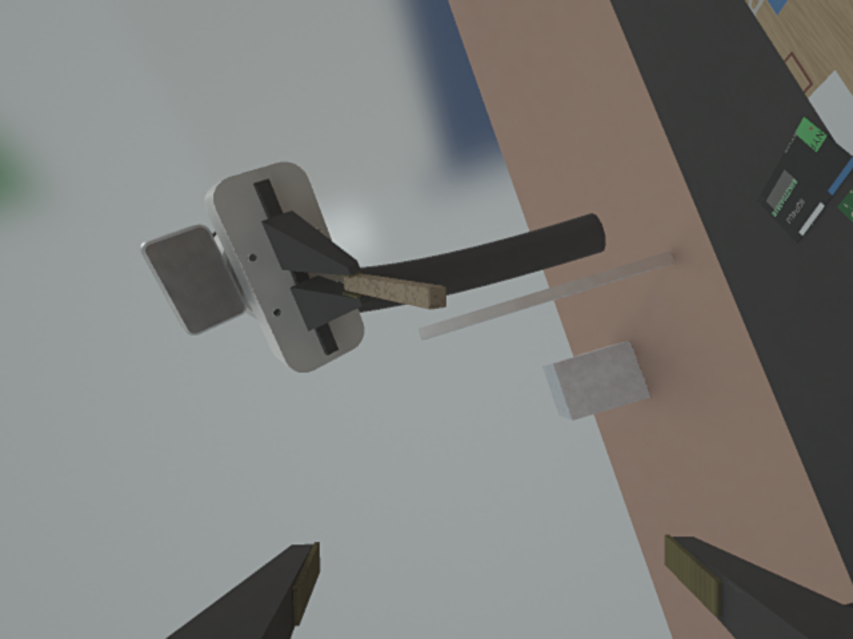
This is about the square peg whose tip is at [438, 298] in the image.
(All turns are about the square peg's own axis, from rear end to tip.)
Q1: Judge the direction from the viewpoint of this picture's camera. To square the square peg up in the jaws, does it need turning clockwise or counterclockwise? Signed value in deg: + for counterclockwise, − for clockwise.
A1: +18

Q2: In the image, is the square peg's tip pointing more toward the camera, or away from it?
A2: toward
